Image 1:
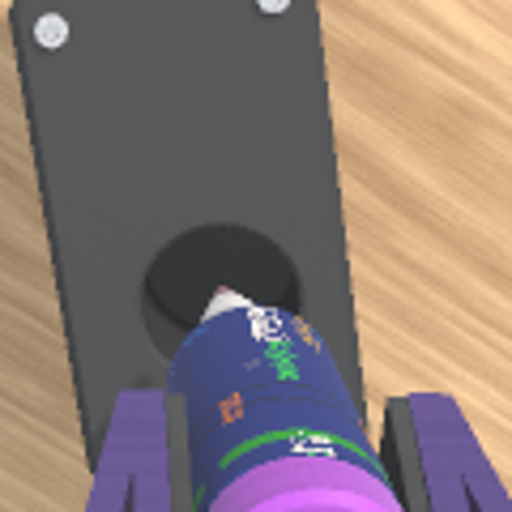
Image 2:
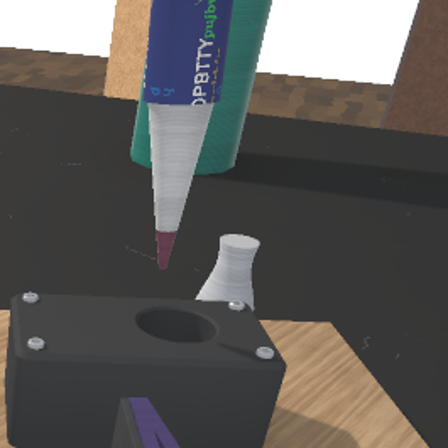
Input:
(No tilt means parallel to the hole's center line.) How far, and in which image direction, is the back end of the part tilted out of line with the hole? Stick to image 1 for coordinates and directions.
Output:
4° to the right
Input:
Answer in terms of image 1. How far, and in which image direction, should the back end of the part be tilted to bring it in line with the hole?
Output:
4° to the left
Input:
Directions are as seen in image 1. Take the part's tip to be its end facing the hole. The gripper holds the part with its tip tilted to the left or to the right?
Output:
The tip is tilted to the left.
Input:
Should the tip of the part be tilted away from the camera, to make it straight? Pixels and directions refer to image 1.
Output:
No
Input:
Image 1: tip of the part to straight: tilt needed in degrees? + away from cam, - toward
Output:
-4°
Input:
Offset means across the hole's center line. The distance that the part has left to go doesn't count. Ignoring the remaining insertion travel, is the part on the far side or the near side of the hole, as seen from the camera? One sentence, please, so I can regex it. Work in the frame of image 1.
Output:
It is on the near side.
